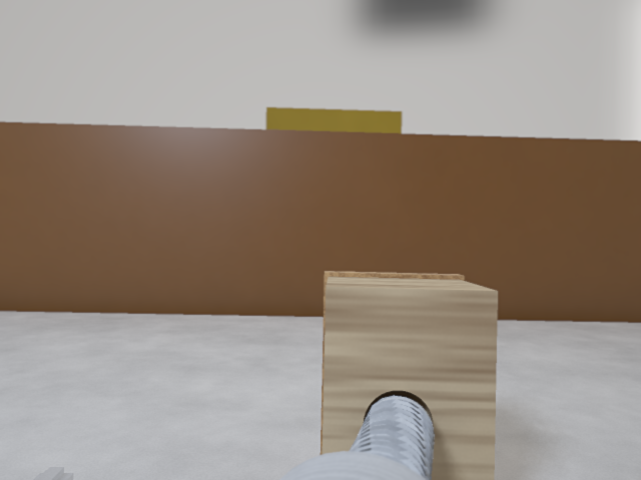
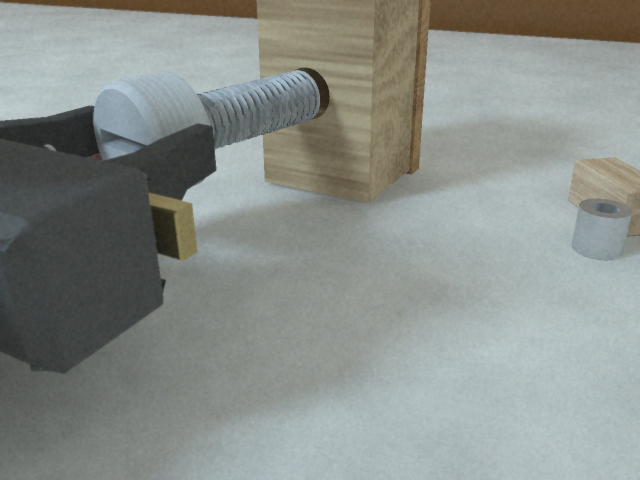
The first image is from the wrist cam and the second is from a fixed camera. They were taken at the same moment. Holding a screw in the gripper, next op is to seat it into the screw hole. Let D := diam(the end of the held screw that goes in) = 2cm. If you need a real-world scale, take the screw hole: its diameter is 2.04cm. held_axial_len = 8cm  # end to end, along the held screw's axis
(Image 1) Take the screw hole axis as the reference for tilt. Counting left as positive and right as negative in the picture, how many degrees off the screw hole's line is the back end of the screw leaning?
12.8°

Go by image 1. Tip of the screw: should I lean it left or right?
Left.

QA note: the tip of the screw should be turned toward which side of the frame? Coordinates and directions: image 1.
Left
